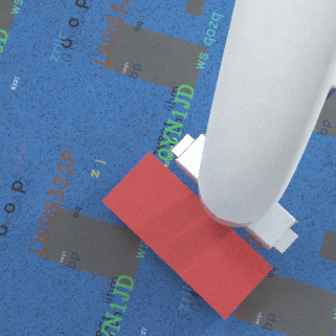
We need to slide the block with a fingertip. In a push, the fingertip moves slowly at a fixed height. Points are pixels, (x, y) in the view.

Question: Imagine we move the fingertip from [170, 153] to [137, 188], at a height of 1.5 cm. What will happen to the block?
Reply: It slides, and turns counterclockwise by about 20° (seen from above).
